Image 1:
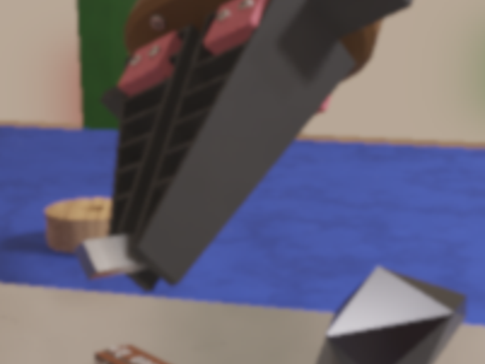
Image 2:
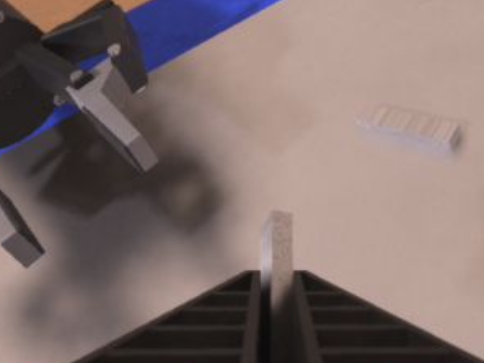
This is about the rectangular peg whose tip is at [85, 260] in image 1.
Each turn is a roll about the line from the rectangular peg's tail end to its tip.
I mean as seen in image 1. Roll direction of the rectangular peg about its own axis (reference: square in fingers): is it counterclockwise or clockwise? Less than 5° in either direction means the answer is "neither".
counterclockwise
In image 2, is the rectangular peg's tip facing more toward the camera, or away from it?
away
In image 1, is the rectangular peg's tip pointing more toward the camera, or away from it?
toward
